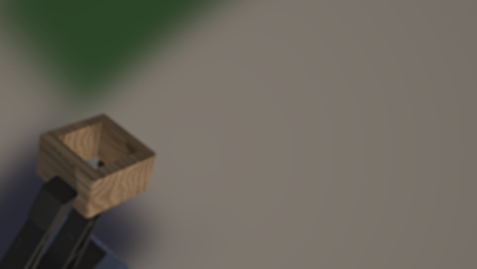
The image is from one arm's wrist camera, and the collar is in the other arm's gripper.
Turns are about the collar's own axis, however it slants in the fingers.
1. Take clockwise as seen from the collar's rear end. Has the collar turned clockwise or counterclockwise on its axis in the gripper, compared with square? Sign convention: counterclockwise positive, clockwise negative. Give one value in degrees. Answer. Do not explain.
15
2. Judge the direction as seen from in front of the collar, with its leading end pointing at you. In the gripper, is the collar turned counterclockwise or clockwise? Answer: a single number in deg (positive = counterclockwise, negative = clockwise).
-15
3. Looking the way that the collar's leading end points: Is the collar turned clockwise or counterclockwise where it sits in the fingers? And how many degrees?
counterclockwise, 15°
